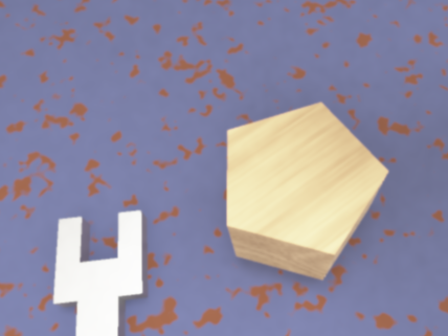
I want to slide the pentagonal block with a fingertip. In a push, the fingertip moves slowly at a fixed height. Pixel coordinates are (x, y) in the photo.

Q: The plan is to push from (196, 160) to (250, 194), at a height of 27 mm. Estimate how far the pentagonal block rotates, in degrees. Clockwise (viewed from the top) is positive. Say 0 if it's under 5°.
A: -14
